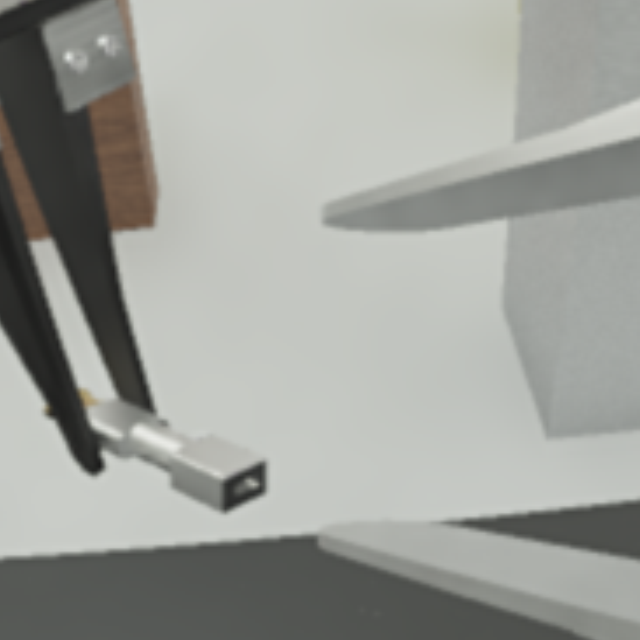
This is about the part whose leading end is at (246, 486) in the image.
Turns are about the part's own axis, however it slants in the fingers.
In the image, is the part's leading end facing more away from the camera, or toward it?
Toward
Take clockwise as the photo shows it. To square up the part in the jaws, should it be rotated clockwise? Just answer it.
No
